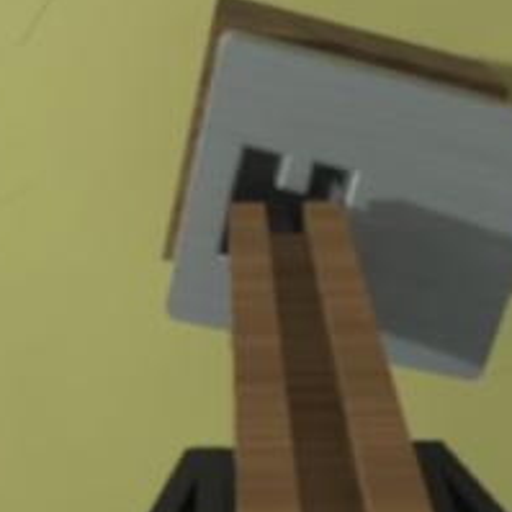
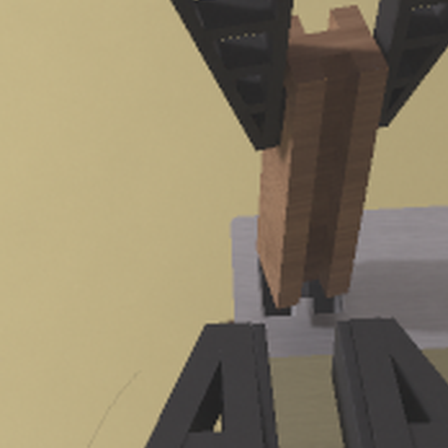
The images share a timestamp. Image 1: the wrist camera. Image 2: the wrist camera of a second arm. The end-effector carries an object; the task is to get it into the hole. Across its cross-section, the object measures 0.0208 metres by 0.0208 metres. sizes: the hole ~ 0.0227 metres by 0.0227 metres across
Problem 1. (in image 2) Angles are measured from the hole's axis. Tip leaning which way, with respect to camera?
Away from the camera.
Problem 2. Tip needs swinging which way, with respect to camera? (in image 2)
Toward the camera.
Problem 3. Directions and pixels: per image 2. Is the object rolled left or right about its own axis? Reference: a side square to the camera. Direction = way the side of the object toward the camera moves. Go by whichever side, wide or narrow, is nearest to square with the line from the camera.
Right
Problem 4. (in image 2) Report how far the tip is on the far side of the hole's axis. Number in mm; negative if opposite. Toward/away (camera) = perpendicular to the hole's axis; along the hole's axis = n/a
-5.0
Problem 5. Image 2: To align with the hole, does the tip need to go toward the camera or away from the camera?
Away
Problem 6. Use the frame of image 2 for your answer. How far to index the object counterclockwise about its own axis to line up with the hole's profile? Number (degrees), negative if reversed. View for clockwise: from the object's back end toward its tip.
-13.3
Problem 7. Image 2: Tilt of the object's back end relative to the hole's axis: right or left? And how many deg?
Right, 3.8°
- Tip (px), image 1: (283, 252)
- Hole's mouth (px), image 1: (286, 214)
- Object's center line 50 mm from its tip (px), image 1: (307, 415)
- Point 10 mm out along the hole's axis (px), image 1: (289, 227)
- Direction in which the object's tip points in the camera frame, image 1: [-0.08, -0.52, 0.85]
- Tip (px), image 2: (301, 270)
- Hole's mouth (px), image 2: (300, 283)
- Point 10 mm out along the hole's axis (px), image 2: (300, 258)
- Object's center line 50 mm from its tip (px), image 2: (315, 155)
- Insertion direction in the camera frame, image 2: [0.02, 0.79, 0.62]
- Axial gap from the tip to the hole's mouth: 10.3 mm
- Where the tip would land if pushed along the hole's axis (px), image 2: (301, 296)
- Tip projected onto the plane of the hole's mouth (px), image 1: (280, 238)
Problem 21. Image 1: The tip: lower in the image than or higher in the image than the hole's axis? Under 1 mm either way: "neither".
Lower
